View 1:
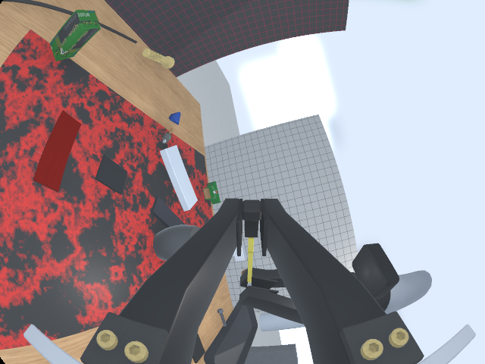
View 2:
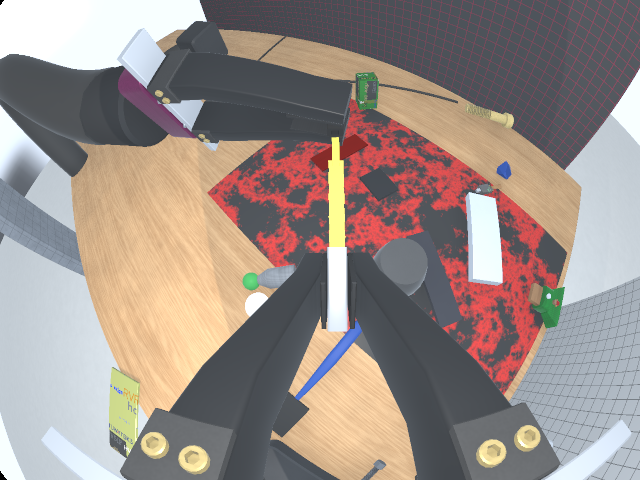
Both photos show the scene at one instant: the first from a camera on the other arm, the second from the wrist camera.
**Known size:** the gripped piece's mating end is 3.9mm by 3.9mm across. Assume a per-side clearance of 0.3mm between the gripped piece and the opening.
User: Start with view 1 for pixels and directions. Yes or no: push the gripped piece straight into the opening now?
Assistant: Yes. It's lined up and straight, so guide it straight in.
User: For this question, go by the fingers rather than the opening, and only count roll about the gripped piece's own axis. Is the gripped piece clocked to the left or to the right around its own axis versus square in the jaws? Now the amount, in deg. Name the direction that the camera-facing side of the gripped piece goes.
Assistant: Unclear from this view: somewhere between 34.0° left and 6.0° right. A closer look or another angle would help.
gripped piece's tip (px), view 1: (251, 236)
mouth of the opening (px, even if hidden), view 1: (251, 232)
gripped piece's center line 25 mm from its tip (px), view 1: (250, 258)
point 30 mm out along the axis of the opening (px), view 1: (250, 259)
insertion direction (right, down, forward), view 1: [0.00, -0.87, -0.49]
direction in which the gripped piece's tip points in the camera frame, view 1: [0.01, -0.87, -0.49]
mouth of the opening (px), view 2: (334, 132)
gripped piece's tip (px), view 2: (335, 138)
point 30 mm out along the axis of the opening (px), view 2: (335, 184)
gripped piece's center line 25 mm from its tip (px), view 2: (336, 182)
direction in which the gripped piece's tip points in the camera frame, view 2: [-0.01, -1.00, 0.09]
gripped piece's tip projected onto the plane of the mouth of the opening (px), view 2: (335, 132)
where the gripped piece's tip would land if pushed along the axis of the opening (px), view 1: (251, 232)
